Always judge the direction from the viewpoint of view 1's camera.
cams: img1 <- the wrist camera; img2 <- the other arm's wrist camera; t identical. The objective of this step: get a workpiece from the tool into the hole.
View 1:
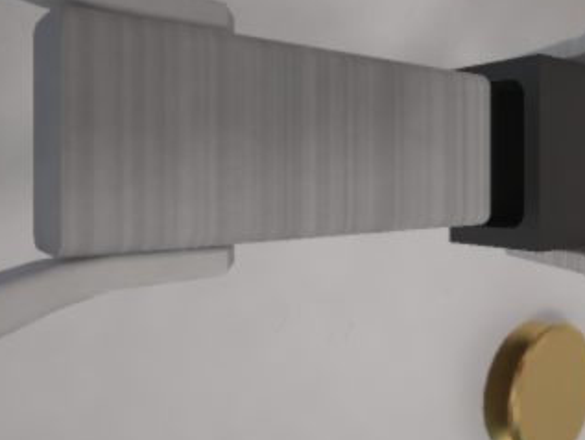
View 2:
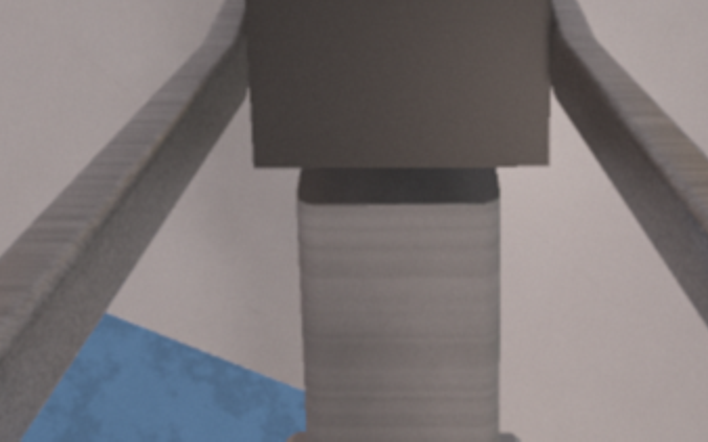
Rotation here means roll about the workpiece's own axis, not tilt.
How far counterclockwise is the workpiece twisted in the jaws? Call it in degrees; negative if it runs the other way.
0.0
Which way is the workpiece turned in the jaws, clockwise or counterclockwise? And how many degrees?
0.0°
